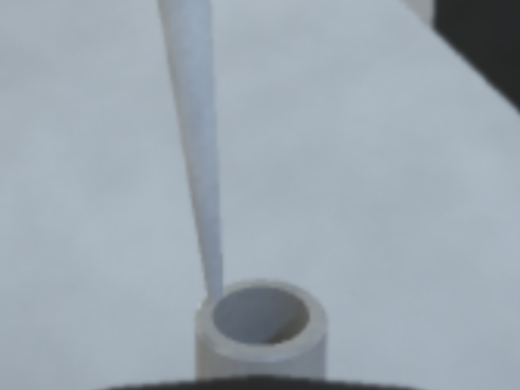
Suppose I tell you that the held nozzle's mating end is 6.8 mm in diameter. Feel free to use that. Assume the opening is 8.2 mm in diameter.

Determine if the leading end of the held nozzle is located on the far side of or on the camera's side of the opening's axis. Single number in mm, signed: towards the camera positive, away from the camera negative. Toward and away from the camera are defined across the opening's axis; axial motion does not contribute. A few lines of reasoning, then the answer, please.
Tip at [215, 296], opening at [260, 314]
Gap along the axis ≈ 1.4 mm
Pushed straight in, it lands at [215, 311]
Its miss has a component of 3.8 px away from the camera
Scale that way ≈ 7.18 px/mm
Offset = 3.8 / 7.18 = 0.5 mm
Answer: -0.5
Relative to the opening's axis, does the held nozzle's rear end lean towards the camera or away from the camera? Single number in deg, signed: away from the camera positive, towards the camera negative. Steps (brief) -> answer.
If it were straight, the held nozzle would be seen about 57° from end-on
It's seen about 59° from end-on
Its rear end leans 59 - 57 = 2° away from the camera, so its tip points towards the camera
Answer: 2
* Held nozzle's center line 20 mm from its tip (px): [191, 72]
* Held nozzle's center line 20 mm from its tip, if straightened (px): [214, 73]
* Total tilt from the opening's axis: 5°
